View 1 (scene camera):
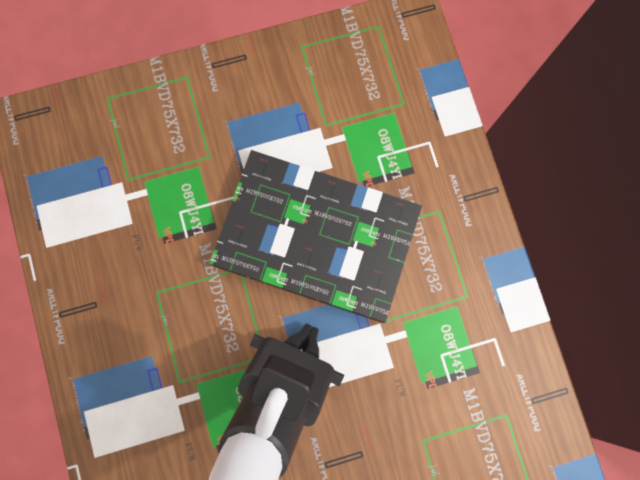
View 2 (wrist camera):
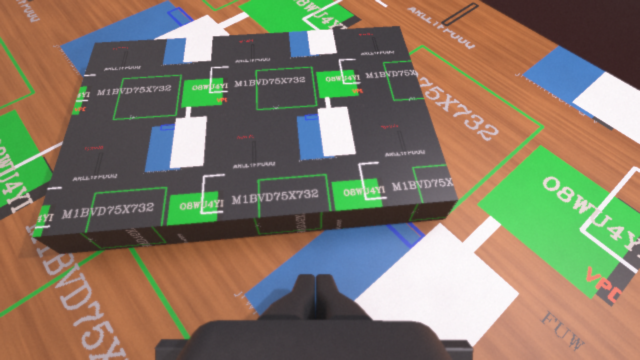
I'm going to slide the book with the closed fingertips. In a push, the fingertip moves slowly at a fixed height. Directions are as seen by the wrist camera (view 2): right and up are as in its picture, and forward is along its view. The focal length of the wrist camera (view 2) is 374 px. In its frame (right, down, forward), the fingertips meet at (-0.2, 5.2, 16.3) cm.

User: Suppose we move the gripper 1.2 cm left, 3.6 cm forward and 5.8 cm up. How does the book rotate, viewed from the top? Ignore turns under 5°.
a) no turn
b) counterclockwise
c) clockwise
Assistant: b

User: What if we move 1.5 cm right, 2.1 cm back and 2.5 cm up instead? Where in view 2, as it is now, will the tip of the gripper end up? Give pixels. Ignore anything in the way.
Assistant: (353, 250)

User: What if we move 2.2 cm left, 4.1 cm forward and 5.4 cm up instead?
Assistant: (275, 175)

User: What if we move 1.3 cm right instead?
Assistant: (345, 298)

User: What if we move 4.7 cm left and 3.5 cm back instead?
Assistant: (177, 330)
